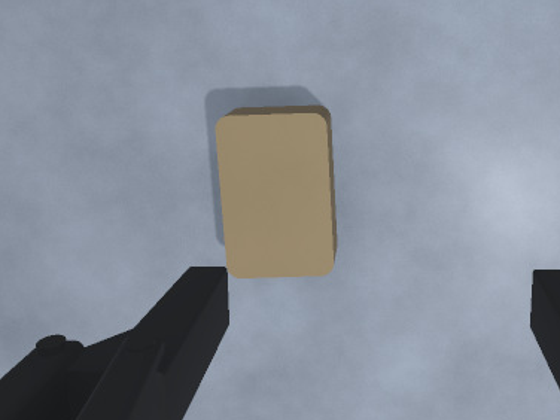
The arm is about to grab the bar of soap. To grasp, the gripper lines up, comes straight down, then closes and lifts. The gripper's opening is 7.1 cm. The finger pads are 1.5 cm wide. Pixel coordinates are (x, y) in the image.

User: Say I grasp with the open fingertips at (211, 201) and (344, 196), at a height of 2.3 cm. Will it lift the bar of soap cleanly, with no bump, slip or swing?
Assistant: Yes.
